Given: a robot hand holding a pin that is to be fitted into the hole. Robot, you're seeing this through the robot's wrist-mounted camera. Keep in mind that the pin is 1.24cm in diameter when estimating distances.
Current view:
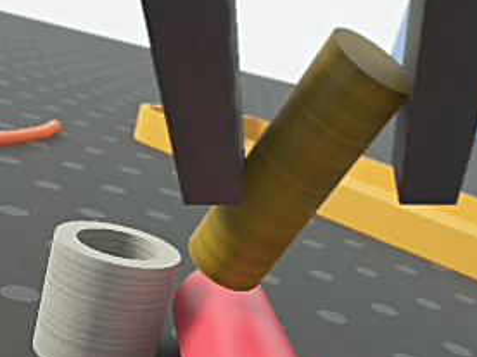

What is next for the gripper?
Tilt the pin's upper end 15° left and 21° farther from the camera, pivoting on its leading end. Move the pin 16.0 mm left and 4.0 mm farther from the camera. Then slide it straight in.
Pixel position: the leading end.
(225, 260)
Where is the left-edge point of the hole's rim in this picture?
(77, 232)
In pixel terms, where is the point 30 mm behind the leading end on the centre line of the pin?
(339, 106)
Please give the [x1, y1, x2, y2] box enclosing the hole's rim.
[76, 228, 161, 260]
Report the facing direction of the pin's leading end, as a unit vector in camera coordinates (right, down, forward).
[-0.54, 0.64, 0.55]
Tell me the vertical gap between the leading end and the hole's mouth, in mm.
2.8 mm
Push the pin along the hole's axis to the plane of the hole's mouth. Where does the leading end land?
(220, 277)
